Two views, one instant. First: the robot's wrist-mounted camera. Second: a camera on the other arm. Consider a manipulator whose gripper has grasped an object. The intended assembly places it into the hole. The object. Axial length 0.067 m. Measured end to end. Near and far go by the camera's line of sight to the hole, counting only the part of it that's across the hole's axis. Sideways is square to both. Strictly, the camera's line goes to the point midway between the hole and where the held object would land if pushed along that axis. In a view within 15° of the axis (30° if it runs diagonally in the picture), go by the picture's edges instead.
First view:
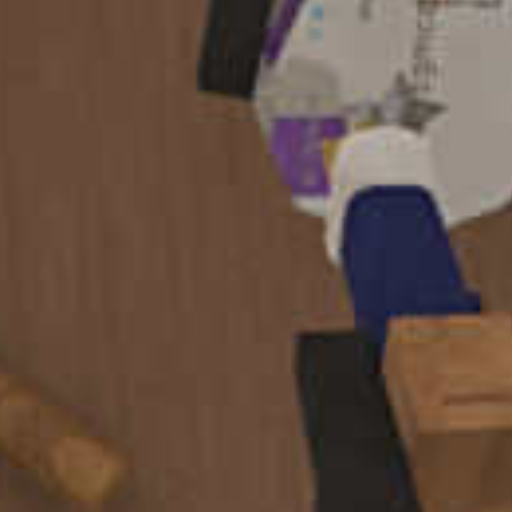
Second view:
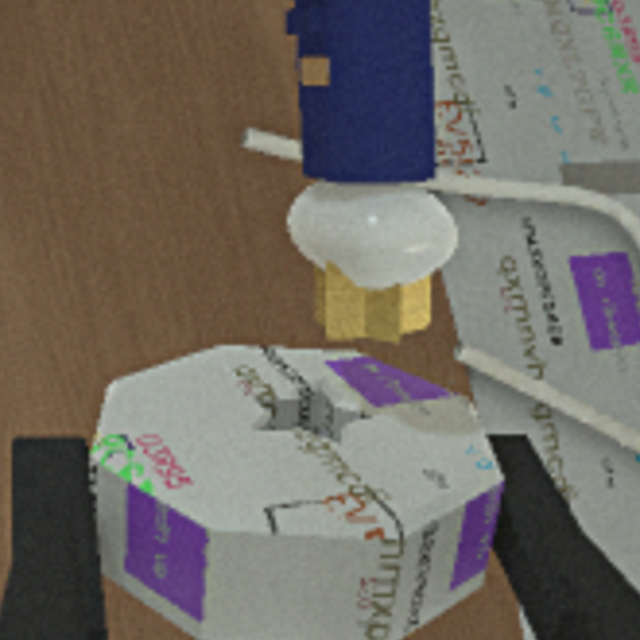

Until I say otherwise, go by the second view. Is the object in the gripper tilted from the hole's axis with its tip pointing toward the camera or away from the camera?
toward

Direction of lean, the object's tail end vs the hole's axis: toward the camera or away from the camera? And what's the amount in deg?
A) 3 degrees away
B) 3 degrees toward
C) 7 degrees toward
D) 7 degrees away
D
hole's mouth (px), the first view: x=397, y=122
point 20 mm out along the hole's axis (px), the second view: x=322, y=256
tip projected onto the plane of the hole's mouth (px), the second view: x=362, y=402
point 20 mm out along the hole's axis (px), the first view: x=424, y=180

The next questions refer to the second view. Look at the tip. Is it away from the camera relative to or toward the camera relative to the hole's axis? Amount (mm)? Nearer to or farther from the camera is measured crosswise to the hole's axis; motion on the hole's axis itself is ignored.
away, 3.9 mm

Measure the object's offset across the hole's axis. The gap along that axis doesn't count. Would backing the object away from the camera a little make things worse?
Yes
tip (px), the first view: x=362, y=151
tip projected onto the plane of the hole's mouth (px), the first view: x=351, y=124
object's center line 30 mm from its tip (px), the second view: x=365, y=84
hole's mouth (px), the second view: x=310, y=410
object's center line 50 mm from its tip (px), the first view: x=434, y=389
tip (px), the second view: x=369, y=329
